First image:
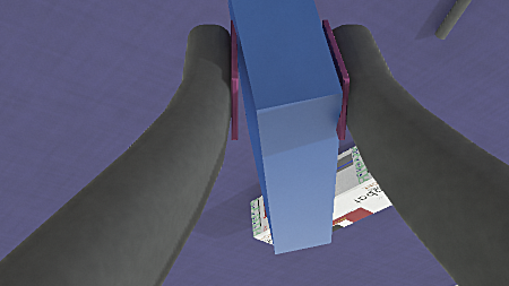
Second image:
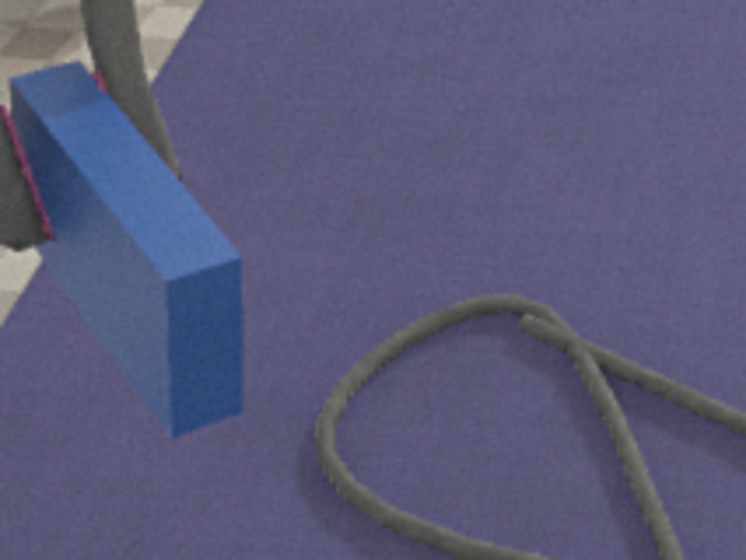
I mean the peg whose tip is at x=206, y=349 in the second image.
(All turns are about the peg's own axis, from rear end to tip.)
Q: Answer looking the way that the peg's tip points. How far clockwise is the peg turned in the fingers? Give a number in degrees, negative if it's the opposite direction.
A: -10.0

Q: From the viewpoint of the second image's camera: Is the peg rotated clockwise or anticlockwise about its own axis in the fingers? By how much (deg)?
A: clockwise, 10.0°
